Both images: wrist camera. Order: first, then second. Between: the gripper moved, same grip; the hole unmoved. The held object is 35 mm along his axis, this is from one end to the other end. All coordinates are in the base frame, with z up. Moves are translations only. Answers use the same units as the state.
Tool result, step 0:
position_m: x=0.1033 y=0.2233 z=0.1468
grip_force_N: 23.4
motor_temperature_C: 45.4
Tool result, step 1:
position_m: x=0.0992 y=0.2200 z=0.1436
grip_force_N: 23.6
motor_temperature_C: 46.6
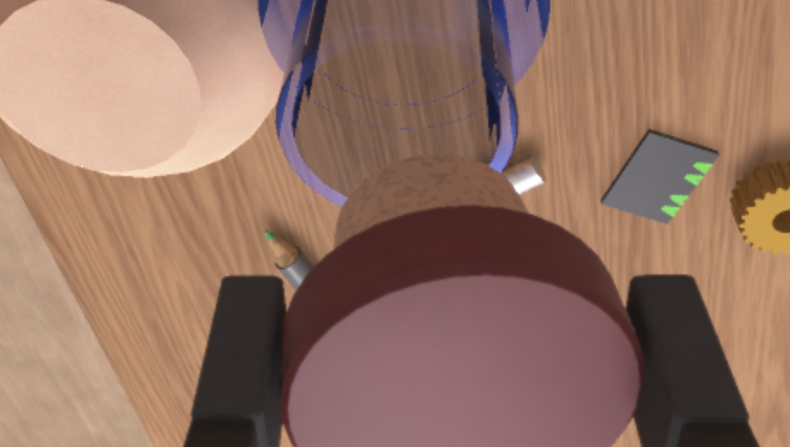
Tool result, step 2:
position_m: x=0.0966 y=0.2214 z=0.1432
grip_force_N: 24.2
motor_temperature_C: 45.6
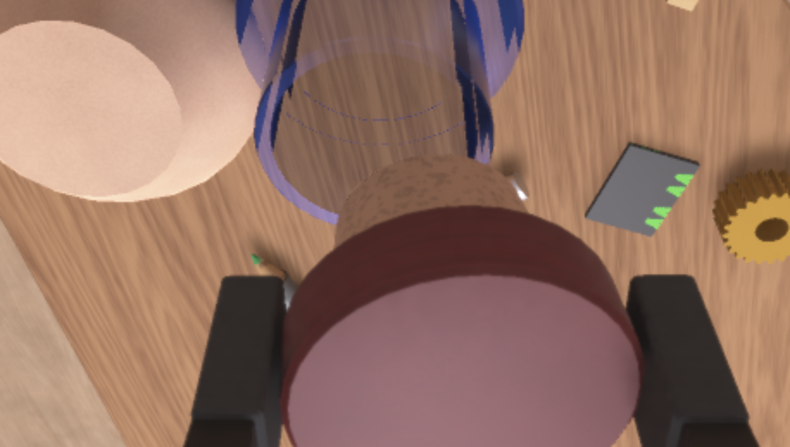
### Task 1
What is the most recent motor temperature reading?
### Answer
45.6 C
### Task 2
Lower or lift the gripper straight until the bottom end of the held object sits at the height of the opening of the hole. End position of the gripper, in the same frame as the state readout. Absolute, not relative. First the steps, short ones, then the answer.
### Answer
Now at x=0.0966 y=0.2214 z=0.1432
Move by x=0.0000 y=0.0000 z=-0.0126
x: 0.0966 + 0.0000 = 0.0966
y: 0.2214 + 0.0000 = 0.2214
z: 0.1432 - 0.0126 = 0.1306
Answer: x=0.0966 y=0.2214 z=0.1306
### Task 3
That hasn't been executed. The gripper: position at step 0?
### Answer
x=0.1033 y=0.2233 z=0.1468
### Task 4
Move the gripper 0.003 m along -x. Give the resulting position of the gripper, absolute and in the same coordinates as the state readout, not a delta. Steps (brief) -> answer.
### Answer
Now at x=0.0966 y=0.2214 z=0.1432
Move by x=-0.0030 y=0.0000 z=0.0000
x: 0.0966 - 0.0030 = 0.0936
y: 0.2214 + 0.0000 = 0.2214
z: 0.1432 + 0.0000 = 0.1432
Answer: x=0.0936 y=0.2214 z=0.1432
